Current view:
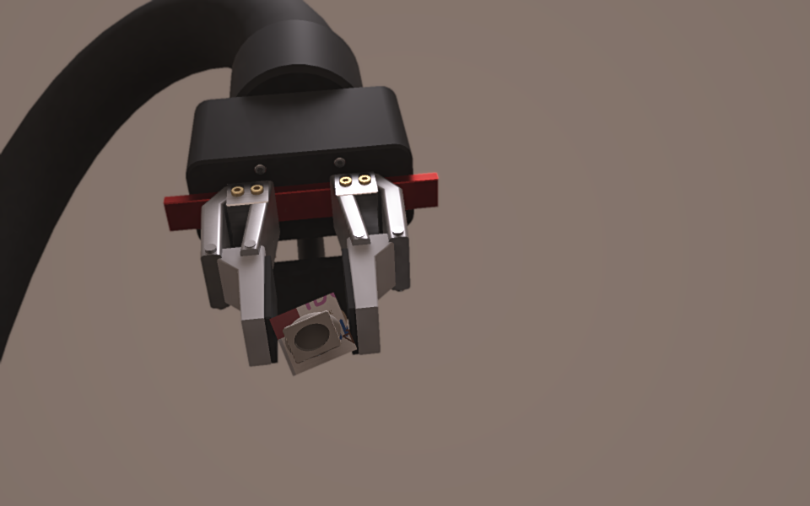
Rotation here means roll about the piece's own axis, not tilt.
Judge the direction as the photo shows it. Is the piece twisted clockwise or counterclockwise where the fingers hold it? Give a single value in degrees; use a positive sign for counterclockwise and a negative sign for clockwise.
17
